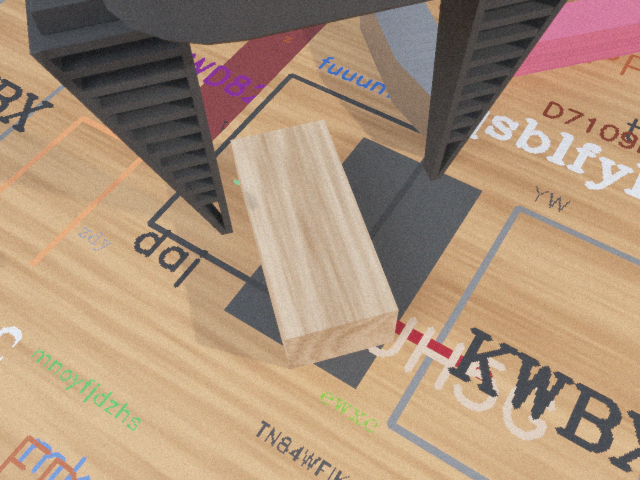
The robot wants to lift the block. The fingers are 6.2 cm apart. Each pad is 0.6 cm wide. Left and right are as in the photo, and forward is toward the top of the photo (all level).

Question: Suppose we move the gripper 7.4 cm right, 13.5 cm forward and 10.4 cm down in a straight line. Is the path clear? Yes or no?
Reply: No
